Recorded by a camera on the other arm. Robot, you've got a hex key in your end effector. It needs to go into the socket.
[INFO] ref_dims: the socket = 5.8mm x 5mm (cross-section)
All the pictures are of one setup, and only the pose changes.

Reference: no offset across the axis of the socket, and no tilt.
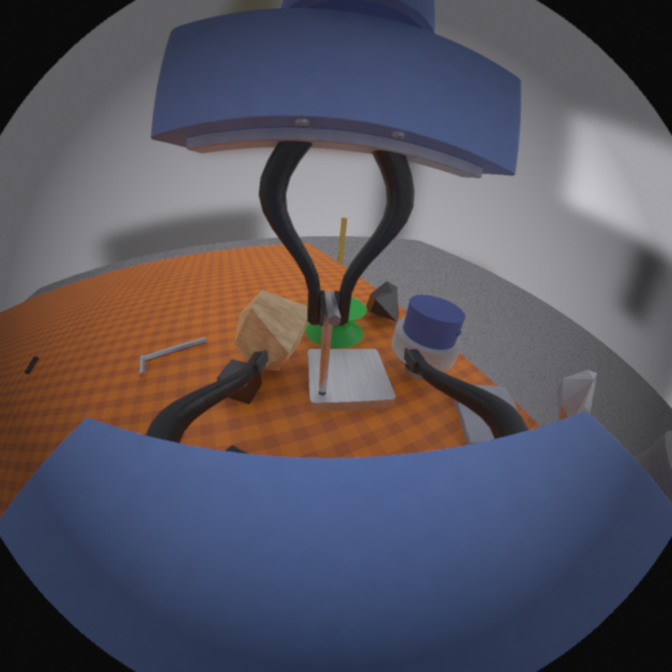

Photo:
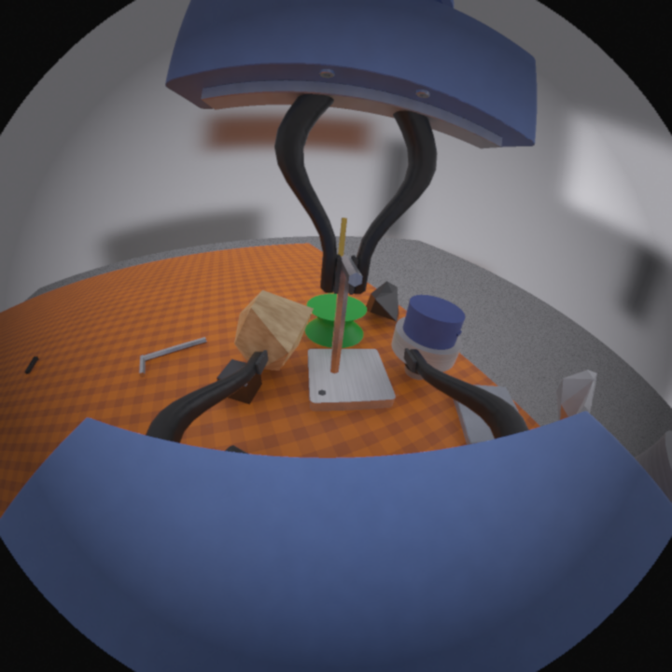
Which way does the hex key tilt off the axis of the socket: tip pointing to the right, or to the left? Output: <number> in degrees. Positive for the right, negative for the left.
0
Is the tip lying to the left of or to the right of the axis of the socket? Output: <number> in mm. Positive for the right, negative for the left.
+6.0
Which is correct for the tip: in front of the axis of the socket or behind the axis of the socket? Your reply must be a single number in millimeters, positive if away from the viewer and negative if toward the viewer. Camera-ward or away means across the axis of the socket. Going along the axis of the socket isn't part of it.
-3.0
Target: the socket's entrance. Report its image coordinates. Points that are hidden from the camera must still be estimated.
(322, 392)

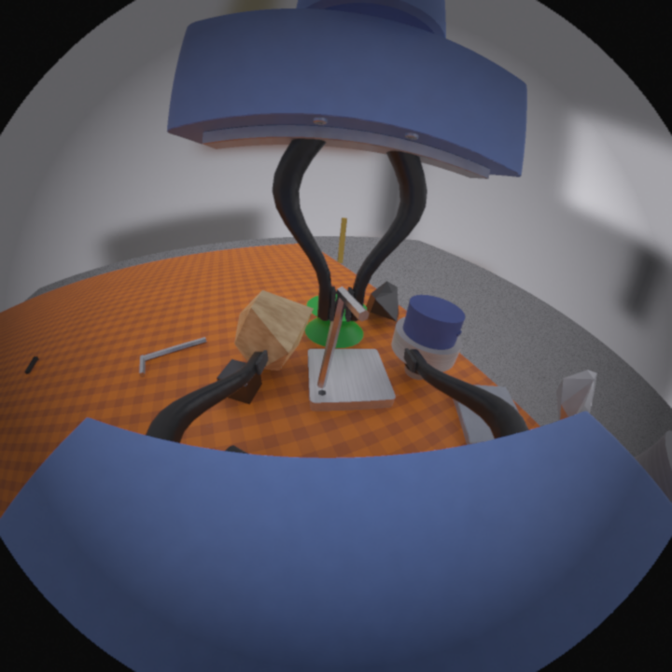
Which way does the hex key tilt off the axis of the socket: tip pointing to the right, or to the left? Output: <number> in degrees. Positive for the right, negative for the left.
-7
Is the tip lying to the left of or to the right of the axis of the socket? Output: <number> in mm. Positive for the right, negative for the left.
-1.0
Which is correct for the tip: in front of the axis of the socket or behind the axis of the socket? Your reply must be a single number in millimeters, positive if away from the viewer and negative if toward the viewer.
+1.5
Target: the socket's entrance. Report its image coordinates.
(322, 392)

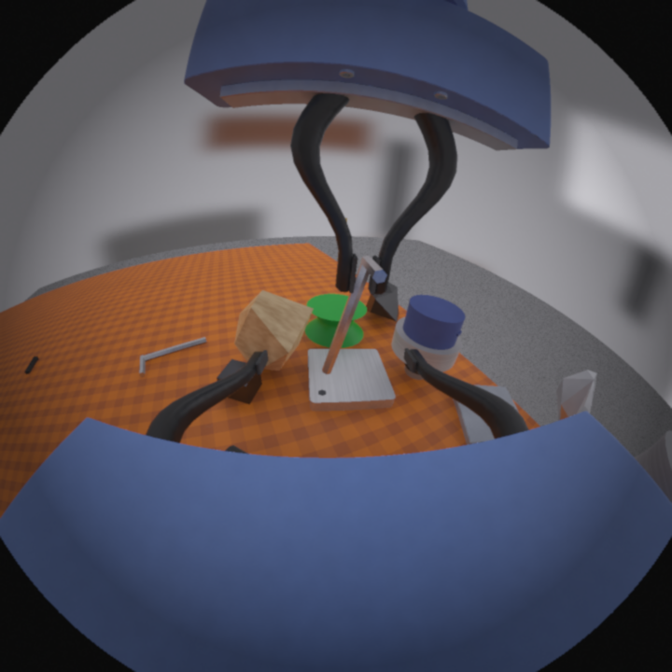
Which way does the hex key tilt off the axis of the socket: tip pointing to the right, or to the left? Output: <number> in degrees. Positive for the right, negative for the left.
-13
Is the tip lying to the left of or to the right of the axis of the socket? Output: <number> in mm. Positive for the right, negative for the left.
+1.4
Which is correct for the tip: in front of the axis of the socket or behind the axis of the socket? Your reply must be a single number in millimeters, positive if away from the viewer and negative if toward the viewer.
-7.0
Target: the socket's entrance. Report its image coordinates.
(322, 392)

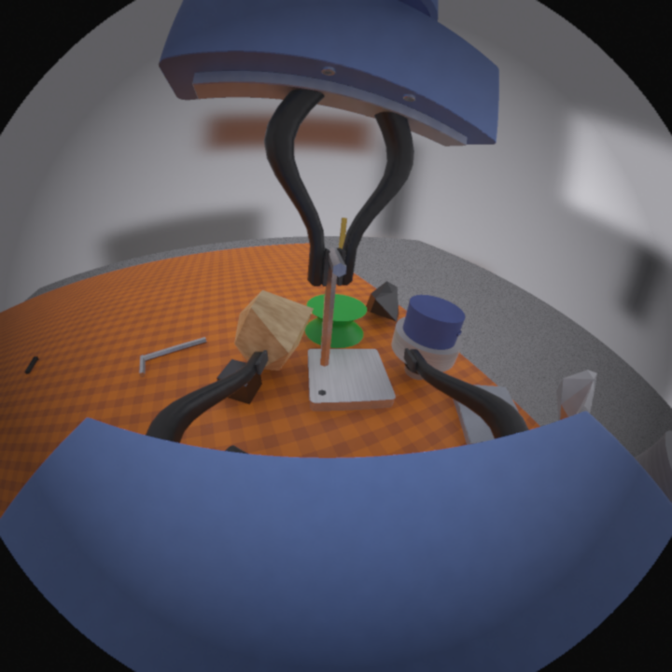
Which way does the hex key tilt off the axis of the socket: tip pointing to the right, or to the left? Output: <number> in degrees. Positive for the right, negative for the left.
0
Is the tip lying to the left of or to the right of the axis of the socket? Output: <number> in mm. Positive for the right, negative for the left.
0.0
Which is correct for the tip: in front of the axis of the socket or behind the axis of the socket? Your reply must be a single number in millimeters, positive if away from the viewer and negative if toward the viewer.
0.0
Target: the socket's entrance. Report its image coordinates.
(322, 392)

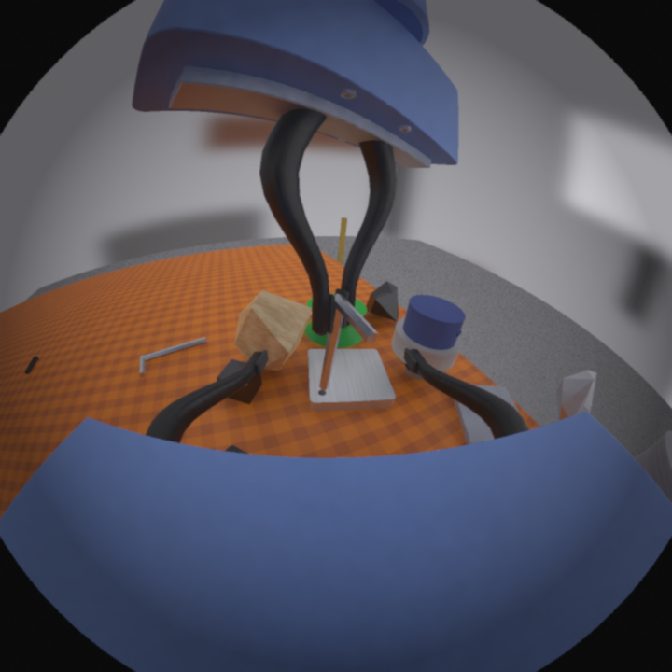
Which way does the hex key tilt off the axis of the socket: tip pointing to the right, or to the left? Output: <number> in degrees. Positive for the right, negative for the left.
-3
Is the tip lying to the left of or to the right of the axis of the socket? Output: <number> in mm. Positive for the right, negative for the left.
+0.7
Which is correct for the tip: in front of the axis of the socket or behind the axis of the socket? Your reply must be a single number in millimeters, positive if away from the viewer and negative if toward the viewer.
-4.6
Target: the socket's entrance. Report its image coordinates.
(322, 392)

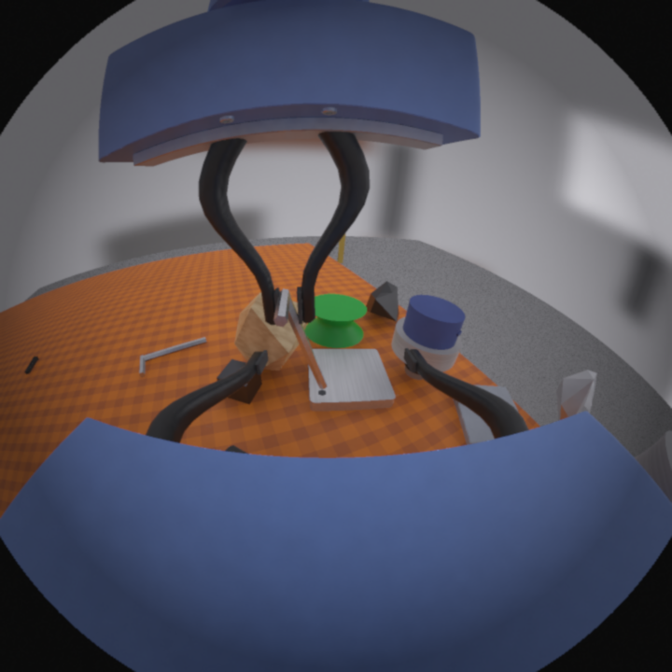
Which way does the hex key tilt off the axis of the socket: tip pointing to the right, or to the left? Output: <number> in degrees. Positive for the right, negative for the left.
+20
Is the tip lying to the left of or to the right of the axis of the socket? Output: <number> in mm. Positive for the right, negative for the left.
+0.6
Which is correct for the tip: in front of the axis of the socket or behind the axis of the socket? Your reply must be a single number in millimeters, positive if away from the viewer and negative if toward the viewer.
-2.9
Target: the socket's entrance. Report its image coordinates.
(322, 392)

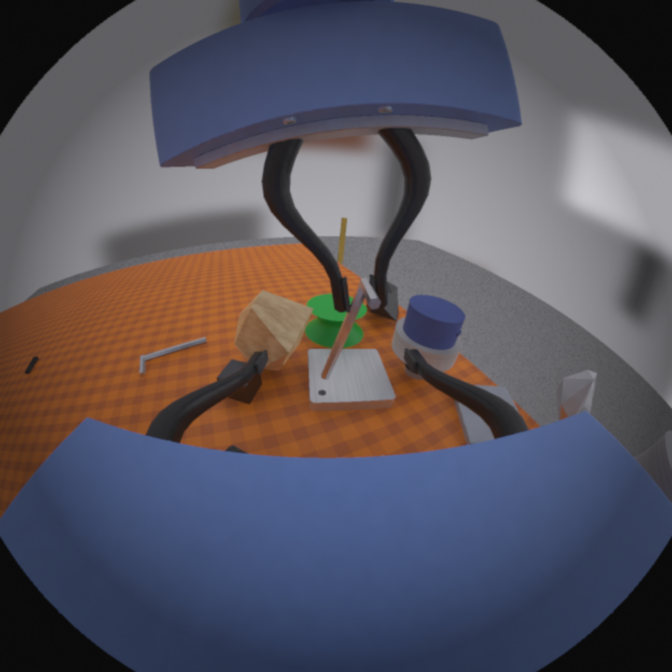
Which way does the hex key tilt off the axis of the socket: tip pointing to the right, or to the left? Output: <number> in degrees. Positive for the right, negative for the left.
-15
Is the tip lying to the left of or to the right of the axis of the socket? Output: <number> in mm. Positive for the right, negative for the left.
+0.7
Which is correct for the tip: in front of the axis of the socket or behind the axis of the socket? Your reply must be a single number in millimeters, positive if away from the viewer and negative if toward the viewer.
+2.2
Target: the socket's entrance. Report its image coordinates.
(322, 392)
